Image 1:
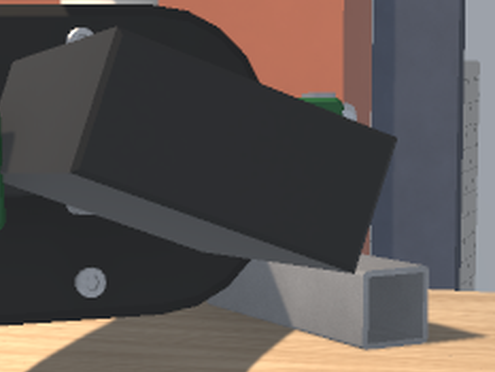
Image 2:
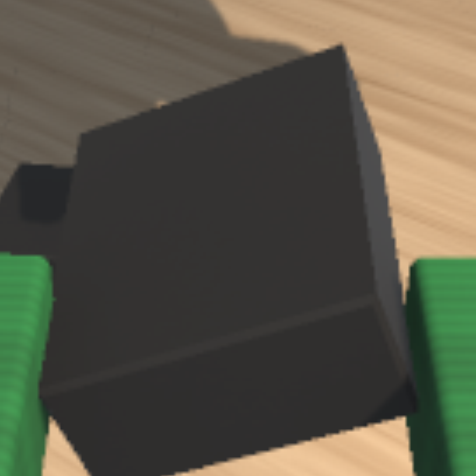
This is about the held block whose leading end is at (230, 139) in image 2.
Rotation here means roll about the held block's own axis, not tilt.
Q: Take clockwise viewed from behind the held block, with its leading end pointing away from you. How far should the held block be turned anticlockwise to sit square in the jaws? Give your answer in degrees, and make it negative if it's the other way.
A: -21

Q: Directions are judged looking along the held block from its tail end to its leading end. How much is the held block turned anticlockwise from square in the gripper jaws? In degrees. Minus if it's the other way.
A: 21

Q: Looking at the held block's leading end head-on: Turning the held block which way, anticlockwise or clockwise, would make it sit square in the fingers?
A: anticlockwise
